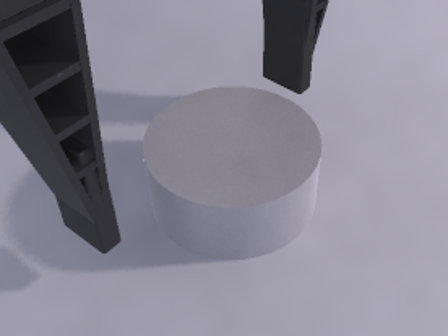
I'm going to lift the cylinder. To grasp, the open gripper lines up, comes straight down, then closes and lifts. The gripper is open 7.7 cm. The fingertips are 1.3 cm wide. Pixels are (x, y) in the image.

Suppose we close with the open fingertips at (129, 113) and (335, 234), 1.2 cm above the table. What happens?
It's held firmly, and lifts cleanly.
